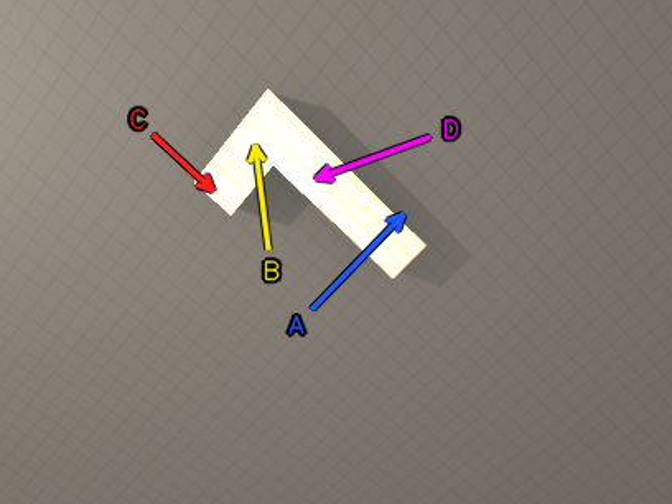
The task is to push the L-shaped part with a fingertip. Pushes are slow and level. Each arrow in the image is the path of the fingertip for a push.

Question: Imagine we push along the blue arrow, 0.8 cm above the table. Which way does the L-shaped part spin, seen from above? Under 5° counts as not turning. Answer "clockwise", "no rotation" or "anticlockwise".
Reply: anticlockwise
